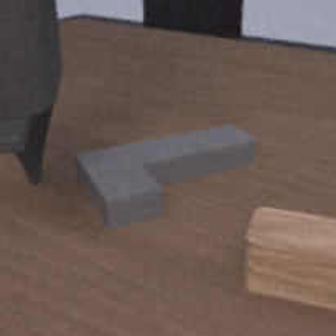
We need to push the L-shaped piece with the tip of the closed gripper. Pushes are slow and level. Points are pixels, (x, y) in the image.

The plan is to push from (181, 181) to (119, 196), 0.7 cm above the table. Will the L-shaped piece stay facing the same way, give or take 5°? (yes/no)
no
